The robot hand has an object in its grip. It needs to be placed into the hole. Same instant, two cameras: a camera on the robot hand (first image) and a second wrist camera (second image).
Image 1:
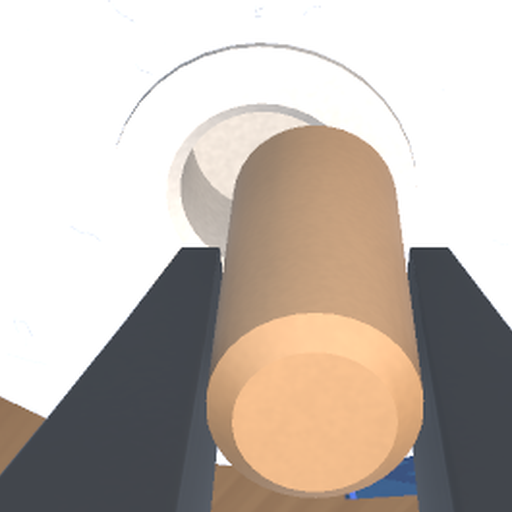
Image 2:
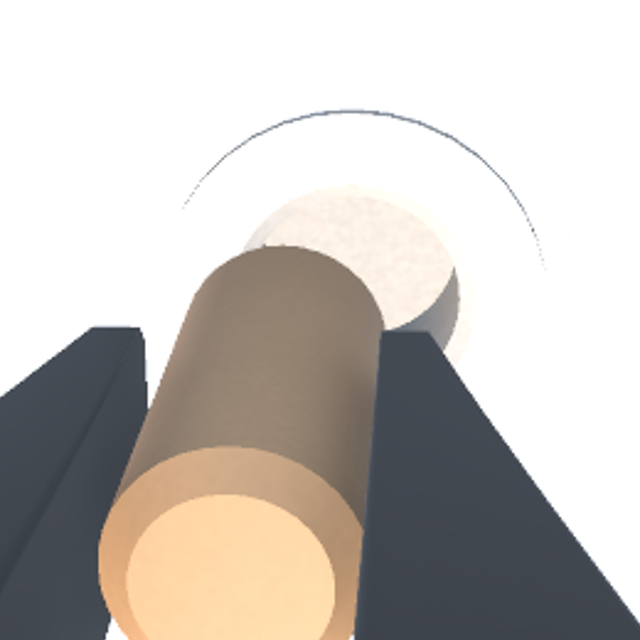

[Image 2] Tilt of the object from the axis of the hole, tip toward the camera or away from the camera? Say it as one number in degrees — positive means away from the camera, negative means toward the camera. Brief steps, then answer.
If it were straight, the object would be seen about 21° from end-on
It's seen about 21° from end-on
Its tail end leans 21 - 21 = 0°
Answer: 0
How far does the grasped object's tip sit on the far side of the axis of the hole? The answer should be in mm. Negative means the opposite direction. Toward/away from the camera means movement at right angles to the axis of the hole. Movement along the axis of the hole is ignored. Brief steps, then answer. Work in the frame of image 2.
Image 2: tip at [286, 334], hole at [353, 304]
Image 1: tip at [314, 195], hole at [264, 197]
Let g be the gap along the axis, d the offset away from image 2's camera, and s the offset to the right in image 2
s ≈ -4.8 mm
In image 2 it looks 3.0 mm out along the axis: 0.33 g + 0.94 d + 0.05 s = 3.0
In image 1 it looks -0.6 mm out along the axis: 0.4 g - 0.92 d - 0.07 s = -0.6
Solving: g = 3.1 mm, d = 2.4 mm
Answer: 2.4
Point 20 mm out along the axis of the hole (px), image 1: [256, 288]
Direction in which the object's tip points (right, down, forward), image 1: [0.00, -0.50, 0.86]
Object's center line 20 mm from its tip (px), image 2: [264, 437]
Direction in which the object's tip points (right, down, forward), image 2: [0.03, -0.40, 0.91]
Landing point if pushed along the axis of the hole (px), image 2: [289, 321]
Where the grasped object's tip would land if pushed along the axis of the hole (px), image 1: [314, 183]
